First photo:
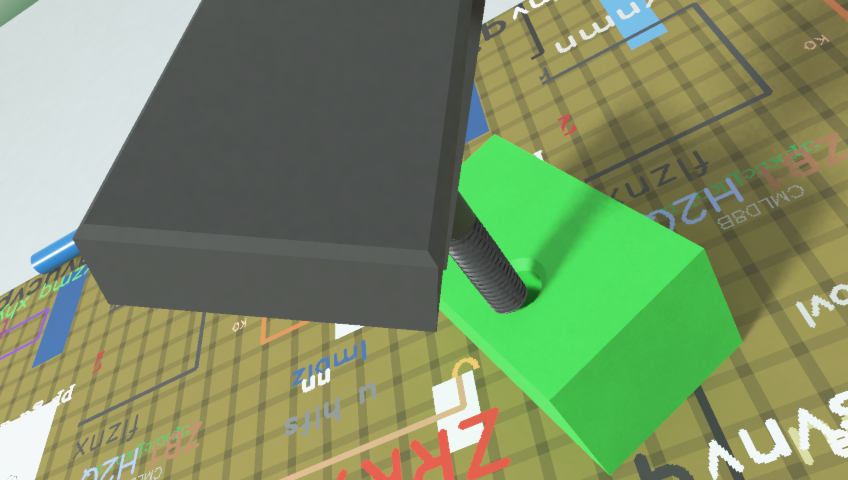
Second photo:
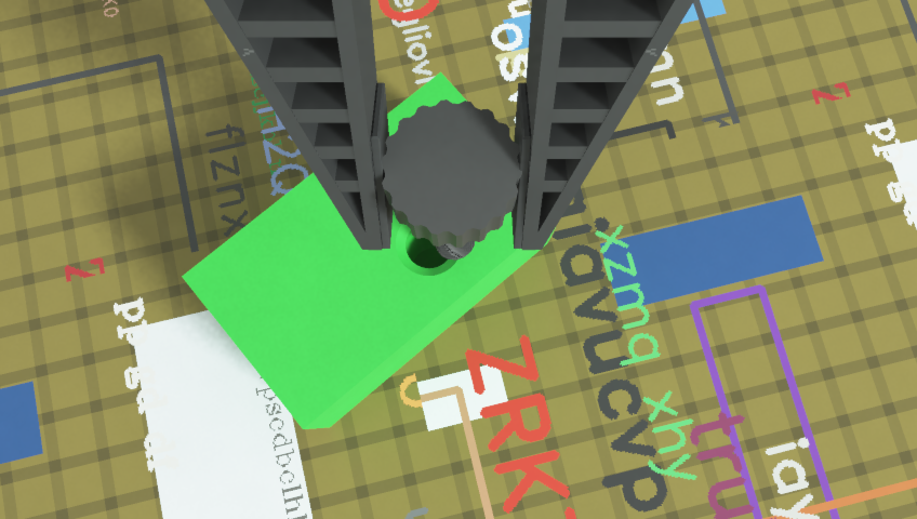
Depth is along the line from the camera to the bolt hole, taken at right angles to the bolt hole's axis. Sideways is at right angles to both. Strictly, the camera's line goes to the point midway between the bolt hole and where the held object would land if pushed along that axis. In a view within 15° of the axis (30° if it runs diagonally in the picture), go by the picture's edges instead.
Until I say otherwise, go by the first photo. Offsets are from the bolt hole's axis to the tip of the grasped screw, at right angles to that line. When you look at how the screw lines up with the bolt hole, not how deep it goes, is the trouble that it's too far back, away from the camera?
No
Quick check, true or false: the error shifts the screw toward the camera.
True
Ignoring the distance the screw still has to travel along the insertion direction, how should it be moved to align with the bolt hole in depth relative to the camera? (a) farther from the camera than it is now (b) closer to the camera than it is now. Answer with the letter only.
a
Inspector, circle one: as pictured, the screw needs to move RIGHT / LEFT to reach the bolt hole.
Right
